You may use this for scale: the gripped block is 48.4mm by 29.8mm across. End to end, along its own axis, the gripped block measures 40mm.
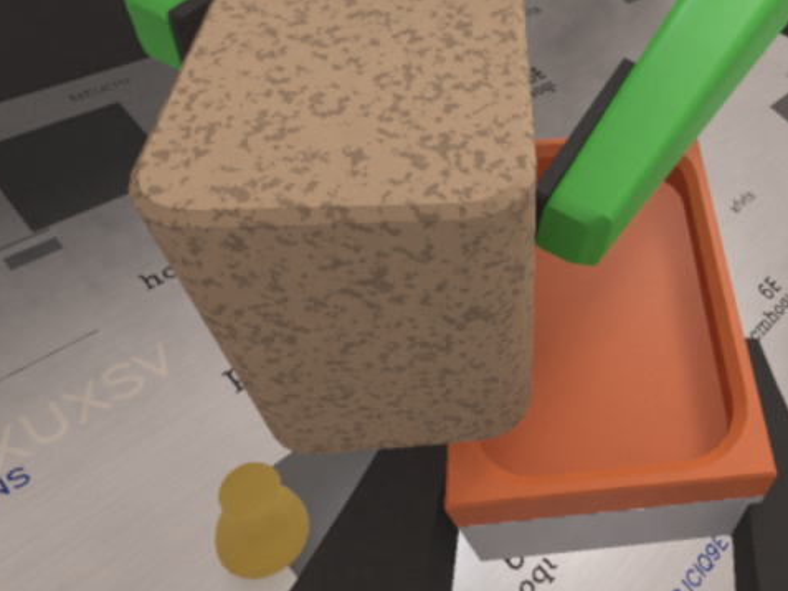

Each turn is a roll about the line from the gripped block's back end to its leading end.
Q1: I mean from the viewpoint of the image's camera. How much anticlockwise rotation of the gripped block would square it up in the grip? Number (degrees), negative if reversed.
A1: -29
